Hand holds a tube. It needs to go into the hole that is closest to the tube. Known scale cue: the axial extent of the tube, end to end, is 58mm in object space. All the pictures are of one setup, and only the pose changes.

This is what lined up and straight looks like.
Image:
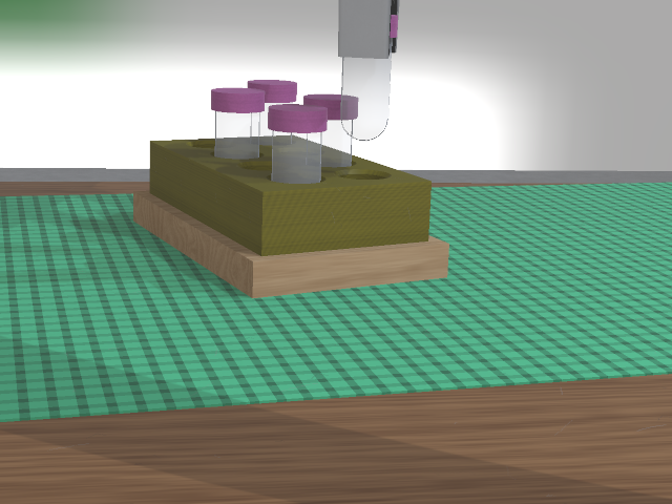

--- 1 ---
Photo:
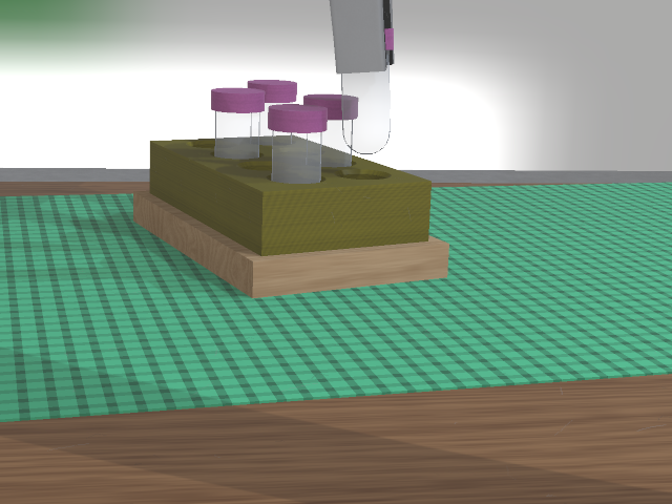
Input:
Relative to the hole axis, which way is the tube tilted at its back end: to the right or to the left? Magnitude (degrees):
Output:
left, 3.6°
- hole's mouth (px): (362, 174)
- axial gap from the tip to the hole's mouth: 9.4 mm
